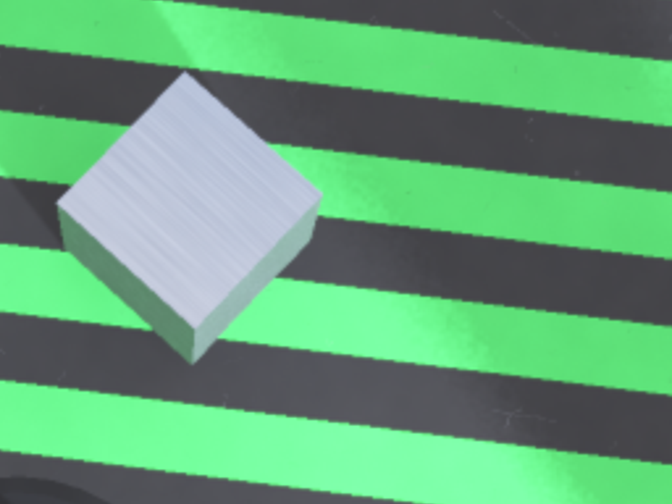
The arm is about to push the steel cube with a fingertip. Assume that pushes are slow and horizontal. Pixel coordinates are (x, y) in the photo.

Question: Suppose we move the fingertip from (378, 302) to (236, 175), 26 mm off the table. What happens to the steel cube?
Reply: It slides, and turns counterclockwise by about 25° (seen from above).
